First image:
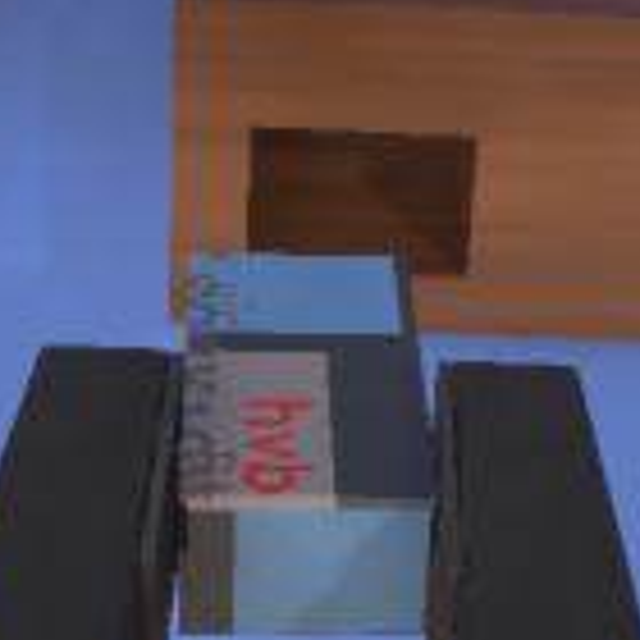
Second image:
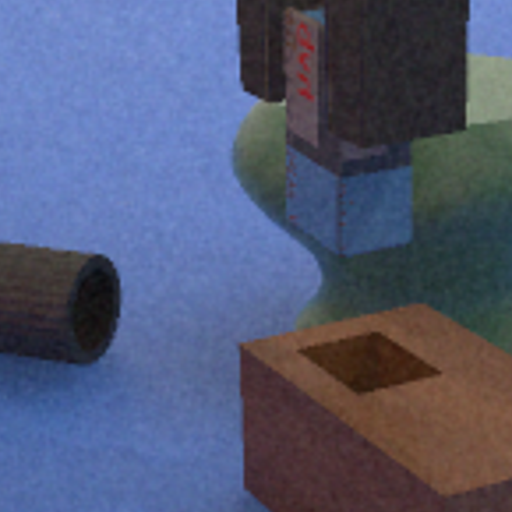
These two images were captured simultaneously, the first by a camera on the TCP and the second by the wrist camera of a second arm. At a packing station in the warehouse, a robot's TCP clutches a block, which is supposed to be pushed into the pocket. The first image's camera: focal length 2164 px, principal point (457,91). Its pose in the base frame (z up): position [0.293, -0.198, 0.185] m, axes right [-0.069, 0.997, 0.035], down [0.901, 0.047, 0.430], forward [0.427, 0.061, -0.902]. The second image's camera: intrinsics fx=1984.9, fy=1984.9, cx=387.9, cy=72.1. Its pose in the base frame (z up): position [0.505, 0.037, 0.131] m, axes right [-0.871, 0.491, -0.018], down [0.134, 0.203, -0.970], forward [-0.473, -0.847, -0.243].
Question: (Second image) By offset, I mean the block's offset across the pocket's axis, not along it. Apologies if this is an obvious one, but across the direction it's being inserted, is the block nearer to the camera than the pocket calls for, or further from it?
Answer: further

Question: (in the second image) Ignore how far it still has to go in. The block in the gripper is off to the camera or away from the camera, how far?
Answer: Away from the camera, 4.2 mm.

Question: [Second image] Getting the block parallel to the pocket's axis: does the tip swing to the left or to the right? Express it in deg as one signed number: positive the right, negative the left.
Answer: 1
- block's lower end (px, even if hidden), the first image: (296,313)
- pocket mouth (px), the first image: (360,203)
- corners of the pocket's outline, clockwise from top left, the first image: (249,126), (478,136), (466,277), (245,268)
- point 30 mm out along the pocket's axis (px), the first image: (358,400)
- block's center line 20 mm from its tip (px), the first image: (302,465)
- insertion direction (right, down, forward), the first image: [-0.04, -0.43, 0.90]
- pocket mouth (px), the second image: (368,361)
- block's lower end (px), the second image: (347,232)
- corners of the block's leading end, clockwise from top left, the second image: (291,221), (352,209), (405,244), (342,257)
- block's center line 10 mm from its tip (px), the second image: (347,166)
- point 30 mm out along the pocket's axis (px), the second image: (364,158)
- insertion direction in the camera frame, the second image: [0.02, 0.97, 0.24]
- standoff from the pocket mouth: 17.8 mm
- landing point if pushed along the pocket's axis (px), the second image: (350,351)
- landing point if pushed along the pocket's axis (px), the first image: (302,203)
